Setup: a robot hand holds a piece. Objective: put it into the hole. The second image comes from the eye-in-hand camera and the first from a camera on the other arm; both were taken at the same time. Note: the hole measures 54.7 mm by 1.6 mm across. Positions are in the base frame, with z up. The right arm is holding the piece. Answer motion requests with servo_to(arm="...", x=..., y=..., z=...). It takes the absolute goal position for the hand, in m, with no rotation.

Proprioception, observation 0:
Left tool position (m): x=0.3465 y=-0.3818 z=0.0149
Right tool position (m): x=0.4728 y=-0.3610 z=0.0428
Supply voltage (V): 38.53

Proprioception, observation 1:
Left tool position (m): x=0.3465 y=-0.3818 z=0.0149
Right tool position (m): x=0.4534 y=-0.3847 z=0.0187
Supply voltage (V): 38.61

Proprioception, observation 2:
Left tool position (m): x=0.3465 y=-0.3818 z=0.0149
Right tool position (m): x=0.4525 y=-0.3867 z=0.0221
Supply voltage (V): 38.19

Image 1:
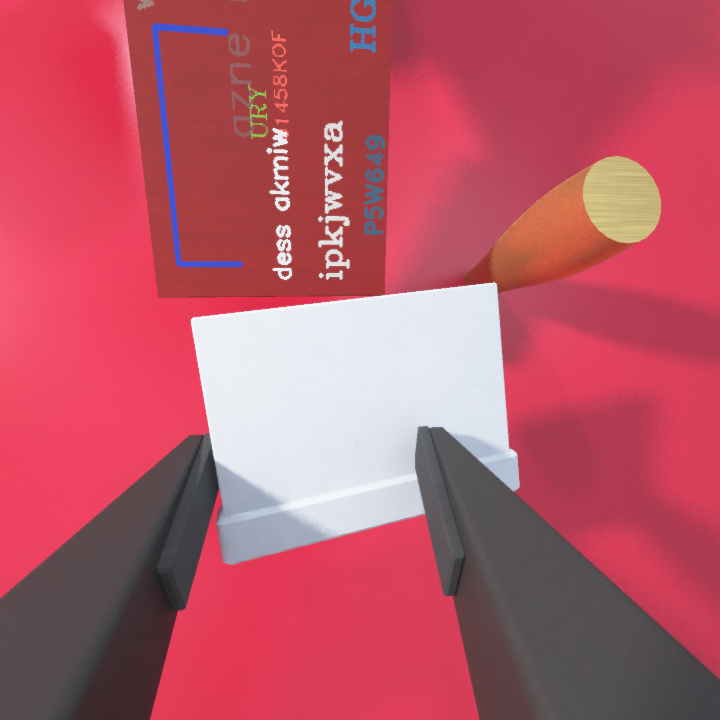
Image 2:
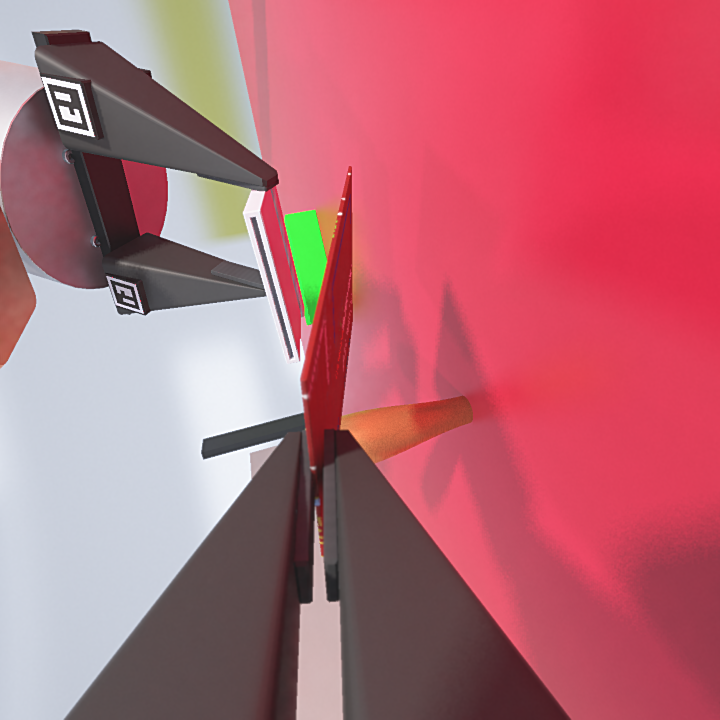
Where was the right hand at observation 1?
x=0.4534 y=-0.3847 z=0.0187
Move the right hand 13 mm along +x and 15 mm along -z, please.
servo_to(arm="right", x=0.4655, y=-0.3867, z=0.0071)
